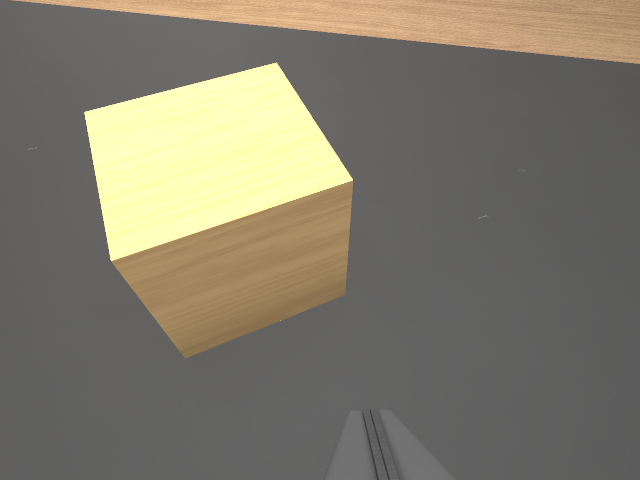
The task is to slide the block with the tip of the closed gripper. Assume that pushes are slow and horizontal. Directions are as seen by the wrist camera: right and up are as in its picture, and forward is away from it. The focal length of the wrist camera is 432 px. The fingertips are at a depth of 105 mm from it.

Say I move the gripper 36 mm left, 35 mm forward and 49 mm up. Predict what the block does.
It slides along with almost no turn.

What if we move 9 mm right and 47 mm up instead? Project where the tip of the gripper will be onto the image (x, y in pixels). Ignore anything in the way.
[409, 240]

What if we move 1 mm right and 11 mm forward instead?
[368, 415]

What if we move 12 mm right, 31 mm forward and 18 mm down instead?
[397, 448]
